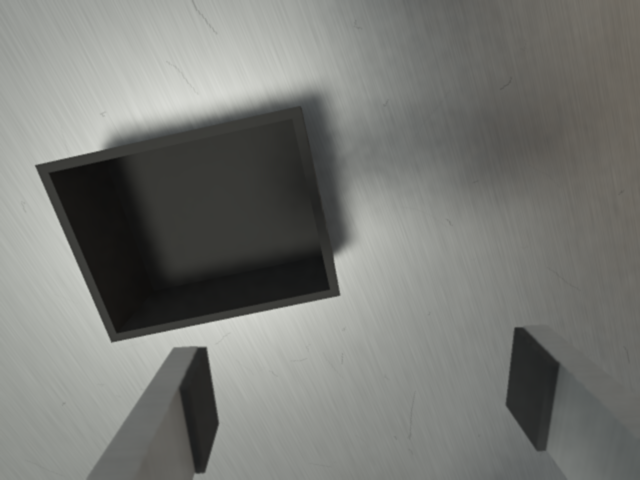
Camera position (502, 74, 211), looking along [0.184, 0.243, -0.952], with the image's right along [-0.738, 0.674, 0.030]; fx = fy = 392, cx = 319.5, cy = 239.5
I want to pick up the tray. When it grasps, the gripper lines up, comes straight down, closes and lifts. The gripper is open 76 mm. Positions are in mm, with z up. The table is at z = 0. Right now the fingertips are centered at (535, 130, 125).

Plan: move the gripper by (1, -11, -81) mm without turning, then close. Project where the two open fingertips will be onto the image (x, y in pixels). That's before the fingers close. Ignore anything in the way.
(236, 252) and (406, 242)

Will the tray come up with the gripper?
Yes.
